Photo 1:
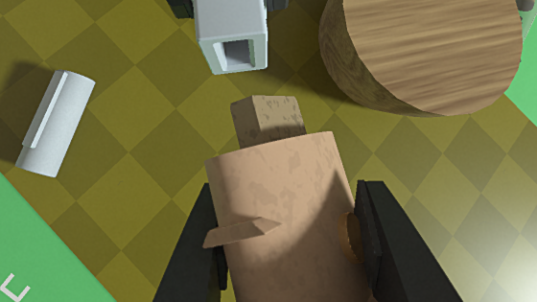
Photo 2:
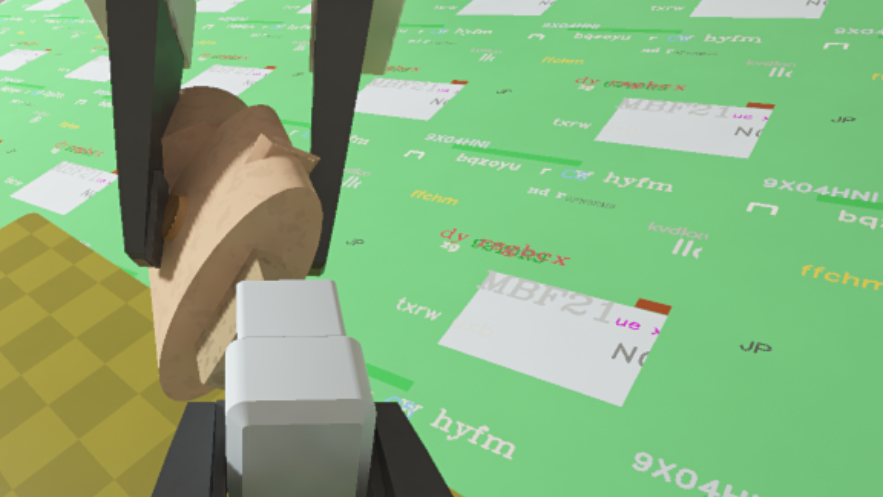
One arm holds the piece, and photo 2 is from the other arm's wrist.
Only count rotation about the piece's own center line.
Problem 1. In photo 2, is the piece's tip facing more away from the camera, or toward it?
Toward

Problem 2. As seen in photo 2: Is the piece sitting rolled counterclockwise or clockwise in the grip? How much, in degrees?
Clockwise, 28°
